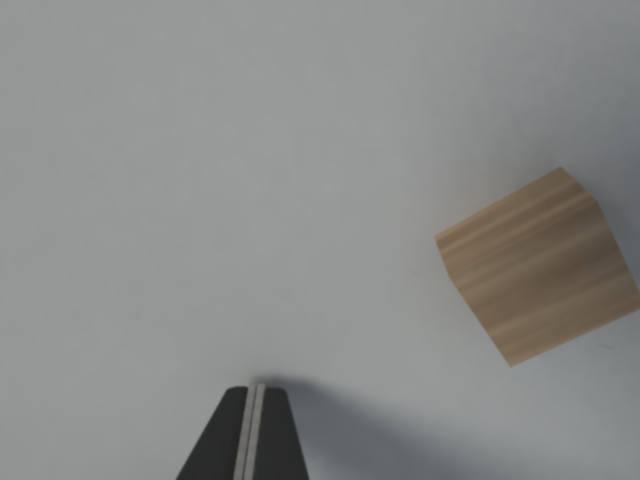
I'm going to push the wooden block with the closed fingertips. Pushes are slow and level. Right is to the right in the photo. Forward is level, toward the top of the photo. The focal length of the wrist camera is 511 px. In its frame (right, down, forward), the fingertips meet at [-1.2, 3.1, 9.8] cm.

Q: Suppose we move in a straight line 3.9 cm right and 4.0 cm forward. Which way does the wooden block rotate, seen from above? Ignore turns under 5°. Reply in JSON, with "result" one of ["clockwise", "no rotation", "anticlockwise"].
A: {"result": "clockwise"}

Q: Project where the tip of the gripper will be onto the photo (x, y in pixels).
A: [500, 219]

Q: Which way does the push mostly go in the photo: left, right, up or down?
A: right

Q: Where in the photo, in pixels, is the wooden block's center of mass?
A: [534, 269]
